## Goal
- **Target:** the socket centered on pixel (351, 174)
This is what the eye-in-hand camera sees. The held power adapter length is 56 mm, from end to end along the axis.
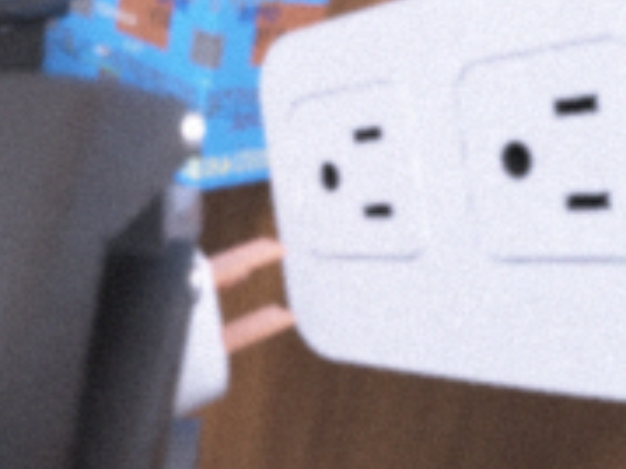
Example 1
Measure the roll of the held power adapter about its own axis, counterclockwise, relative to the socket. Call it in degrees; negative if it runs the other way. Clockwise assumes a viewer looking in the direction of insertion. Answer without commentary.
-10
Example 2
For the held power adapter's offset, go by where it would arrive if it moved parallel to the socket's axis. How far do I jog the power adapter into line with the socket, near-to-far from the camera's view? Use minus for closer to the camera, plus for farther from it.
-18.1 mm
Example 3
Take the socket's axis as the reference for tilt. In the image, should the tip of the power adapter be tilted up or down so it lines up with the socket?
down
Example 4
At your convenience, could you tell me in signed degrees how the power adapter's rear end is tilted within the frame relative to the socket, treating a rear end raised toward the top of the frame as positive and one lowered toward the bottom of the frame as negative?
-7°
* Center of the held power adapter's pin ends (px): (262, 273)
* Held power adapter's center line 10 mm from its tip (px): (217, 292)
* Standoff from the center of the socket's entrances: 9.7 mm
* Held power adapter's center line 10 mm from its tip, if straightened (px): (215, 285)
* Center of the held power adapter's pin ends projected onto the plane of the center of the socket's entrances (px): (304, 263)
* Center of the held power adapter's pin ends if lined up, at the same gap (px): (307, 182)
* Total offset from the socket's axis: 22.7 mm
